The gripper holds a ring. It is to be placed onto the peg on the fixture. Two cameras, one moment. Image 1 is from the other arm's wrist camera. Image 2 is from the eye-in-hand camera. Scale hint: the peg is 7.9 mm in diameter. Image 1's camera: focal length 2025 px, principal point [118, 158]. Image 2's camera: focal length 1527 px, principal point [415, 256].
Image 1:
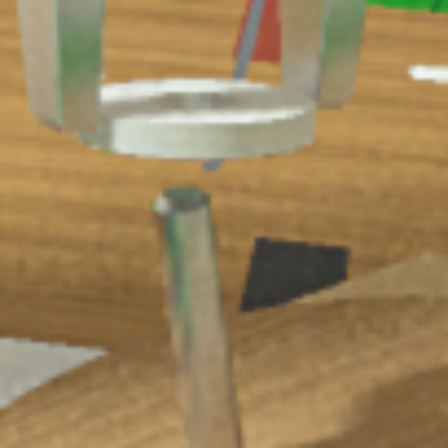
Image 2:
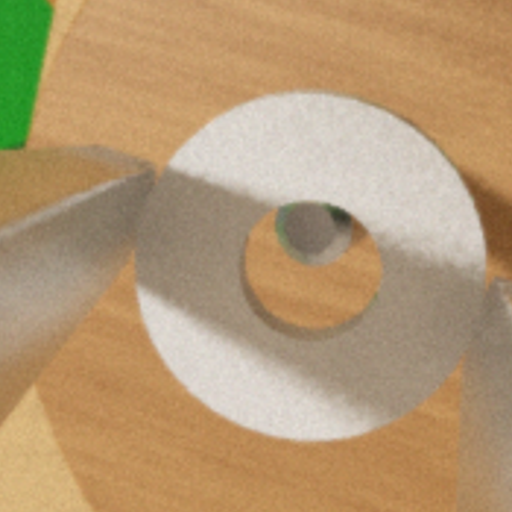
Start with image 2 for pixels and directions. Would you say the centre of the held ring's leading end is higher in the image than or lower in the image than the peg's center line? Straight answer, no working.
Lower
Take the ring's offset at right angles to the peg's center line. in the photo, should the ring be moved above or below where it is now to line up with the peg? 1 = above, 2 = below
1
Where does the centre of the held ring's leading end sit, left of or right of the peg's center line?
Right
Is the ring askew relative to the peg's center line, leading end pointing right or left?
Left
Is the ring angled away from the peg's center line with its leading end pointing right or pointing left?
Left
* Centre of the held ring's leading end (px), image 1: [194, 135]
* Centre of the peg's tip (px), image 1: [180, 192]
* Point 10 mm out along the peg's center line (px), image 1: [170, 122]
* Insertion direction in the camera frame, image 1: [0.14, 0.94, 0.32]
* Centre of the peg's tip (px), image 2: [309, 229]
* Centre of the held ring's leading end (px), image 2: [314, 260]
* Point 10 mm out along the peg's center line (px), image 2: [280, 247]
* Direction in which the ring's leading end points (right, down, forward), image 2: [0.02, -0.21, 0.98]
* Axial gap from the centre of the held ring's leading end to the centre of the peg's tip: 7.5 mm
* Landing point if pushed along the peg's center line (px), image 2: [334, 245]
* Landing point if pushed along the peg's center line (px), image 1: [201, 188]
